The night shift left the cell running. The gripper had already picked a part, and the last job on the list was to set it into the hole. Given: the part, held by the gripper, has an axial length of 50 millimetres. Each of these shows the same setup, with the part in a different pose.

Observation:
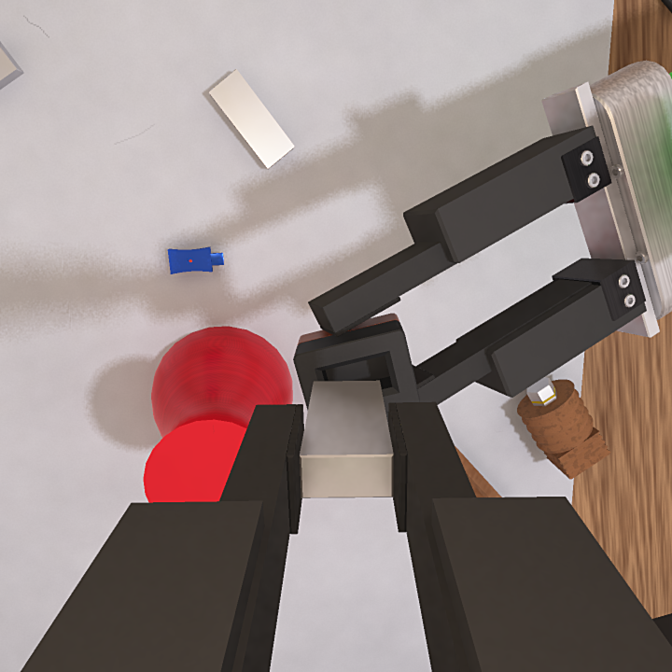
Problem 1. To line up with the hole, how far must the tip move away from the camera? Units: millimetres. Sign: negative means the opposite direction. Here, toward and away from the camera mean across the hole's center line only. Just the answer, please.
-1.7
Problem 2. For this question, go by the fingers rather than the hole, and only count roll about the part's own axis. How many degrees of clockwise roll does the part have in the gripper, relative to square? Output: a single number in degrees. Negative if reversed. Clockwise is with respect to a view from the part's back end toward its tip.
0
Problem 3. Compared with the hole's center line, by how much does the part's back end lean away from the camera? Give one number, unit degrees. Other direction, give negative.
-2
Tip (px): (346, 396)
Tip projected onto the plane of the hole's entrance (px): (346, 386)
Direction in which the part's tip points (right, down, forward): [0.01, -0.24, 0.97]

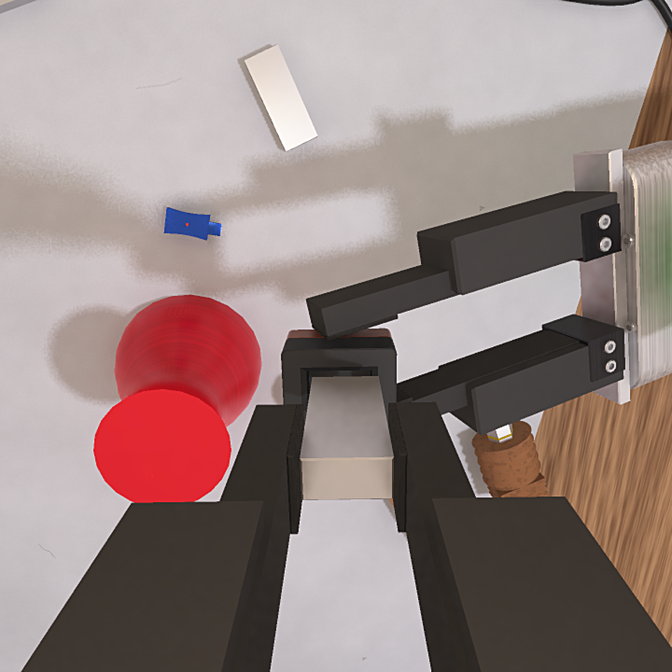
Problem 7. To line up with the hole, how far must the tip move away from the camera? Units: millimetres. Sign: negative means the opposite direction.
+1.6
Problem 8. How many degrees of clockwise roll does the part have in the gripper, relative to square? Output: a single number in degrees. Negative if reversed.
0
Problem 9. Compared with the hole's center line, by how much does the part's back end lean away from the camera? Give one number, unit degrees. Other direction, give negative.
0
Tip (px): (345, 391)
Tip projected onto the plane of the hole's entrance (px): (345, 383)
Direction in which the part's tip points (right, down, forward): [0.00, -0.27, 0.96]

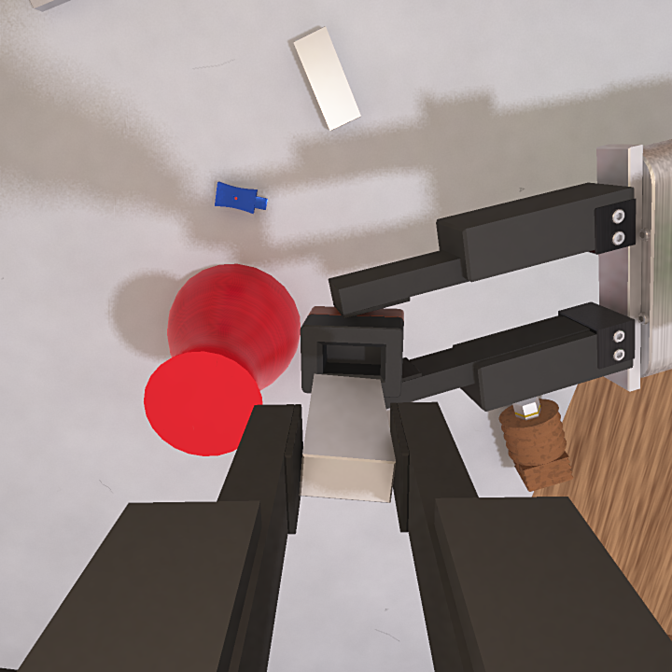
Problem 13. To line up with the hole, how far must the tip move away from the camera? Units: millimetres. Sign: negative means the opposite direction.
+2.1
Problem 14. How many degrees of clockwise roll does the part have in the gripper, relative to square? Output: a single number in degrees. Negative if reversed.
+6
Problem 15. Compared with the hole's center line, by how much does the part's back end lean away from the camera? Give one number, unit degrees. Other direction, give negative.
-5
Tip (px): (345, 391)
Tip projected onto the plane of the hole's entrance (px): (354, 357)
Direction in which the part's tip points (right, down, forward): [0.00, -0.27, 0.96]

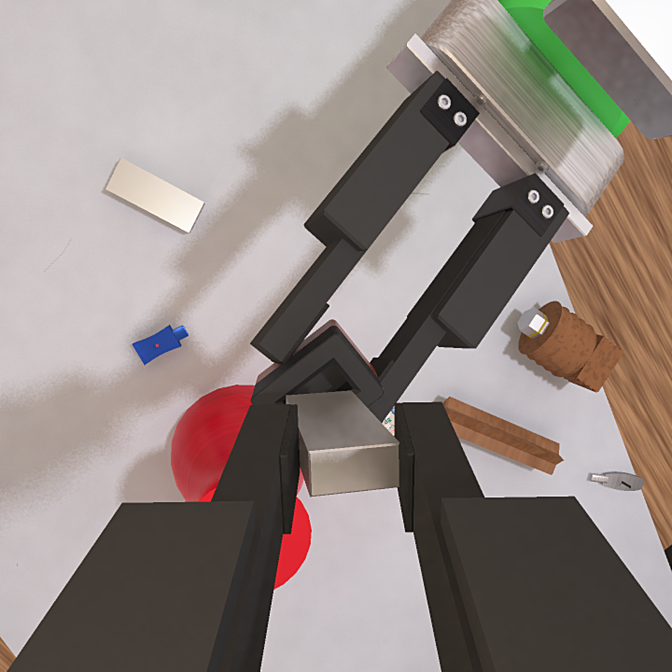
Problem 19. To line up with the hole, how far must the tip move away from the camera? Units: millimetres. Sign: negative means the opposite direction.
0.0
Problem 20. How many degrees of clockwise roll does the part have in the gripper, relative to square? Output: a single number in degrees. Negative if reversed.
-1
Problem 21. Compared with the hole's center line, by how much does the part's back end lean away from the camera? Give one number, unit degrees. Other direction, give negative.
-5
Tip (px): (319, 408)
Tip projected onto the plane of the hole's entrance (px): (318, 396)
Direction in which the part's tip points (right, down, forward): [-0.19, -0.13, 0.97]

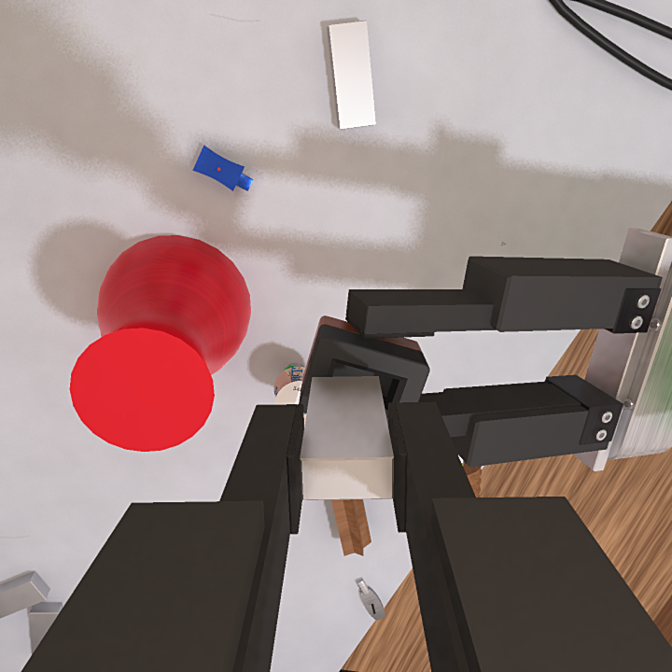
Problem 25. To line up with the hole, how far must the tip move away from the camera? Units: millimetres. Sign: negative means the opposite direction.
+1.6
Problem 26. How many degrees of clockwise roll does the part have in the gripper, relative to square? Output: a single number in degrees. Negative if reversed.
0
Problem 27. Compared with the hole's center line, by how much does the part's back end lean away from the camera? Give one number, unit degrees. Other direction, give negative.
-2
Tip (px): (345, 391)
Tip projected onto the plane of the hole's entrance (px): (345, 385)
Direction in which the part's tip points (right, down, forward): [0.00, -0.27, 0.96]

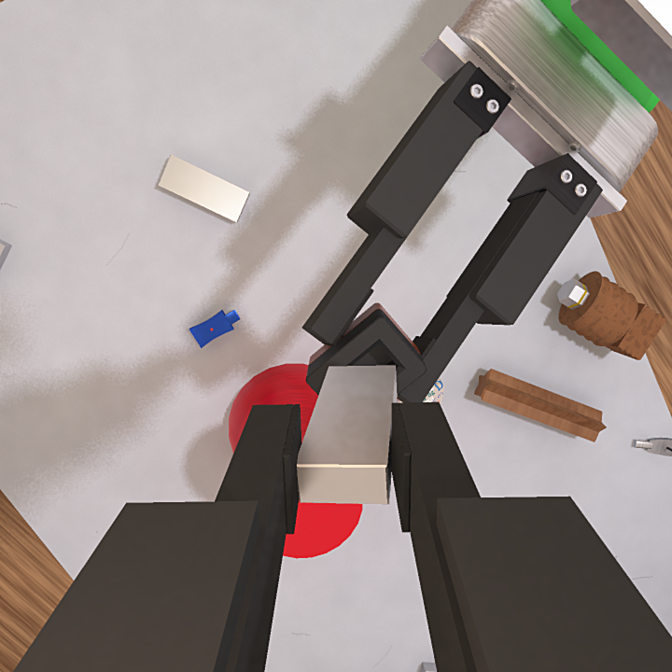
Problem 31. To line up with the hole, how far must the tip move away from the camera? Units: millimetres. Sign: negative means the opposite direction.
+8.2
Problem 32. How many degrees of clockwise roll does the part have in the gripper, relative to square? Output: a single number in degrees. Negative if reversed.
-3
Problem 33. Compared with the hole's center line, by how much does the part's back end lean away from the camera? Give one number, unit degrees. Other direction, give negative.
+5
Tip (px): (363, 380)
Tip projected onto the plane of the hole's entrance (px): (360, 352)
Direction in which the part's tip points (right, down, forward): [0.13, -0.37, 0.92]

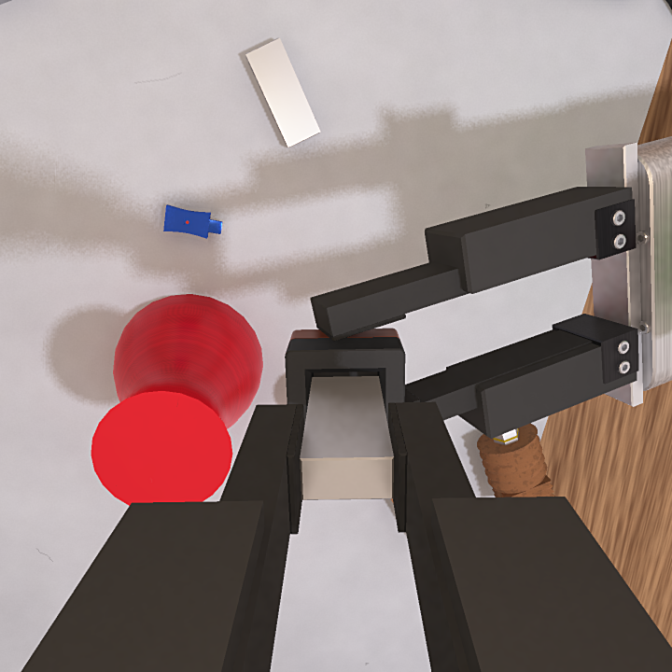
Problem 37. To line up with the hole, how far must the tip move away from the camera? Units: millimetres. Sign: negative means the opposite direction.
0.0
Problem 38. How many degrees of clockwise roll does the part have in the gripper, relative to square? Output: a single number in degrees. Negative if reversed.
0
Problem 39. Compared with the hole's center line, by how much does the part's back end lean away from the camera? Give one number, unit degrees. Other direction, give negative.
0
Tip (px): (345, 391)
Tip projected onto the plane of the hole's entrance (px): (345, 391)
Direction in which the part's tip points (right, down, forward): [0.00, -0.27, 0.96]

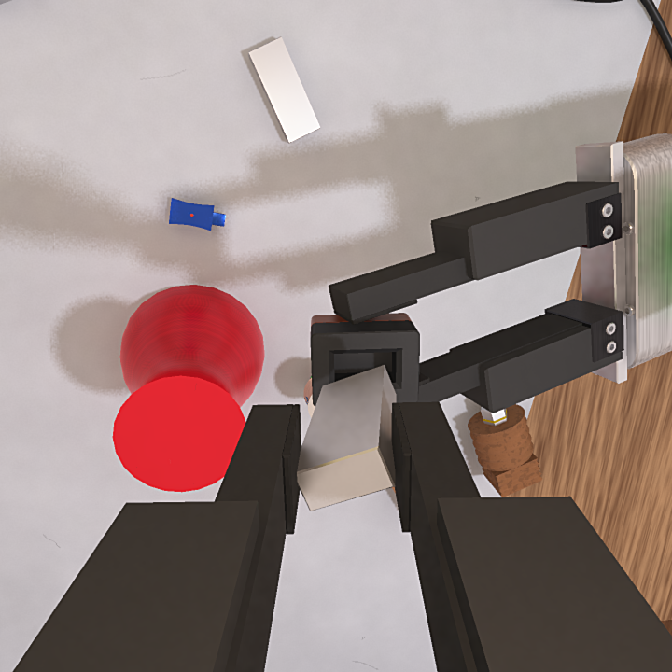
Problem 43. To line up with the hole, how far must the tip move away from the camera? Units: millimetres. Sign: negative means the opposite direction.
+0.7
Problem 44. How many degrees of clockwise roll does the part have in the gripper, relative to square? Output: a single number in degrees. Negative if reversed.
-21
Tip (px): (359, 389)
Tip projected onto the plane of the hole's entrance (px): (355, 370)
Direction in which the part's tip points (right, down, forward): [0.10, -0.29, 0.95]
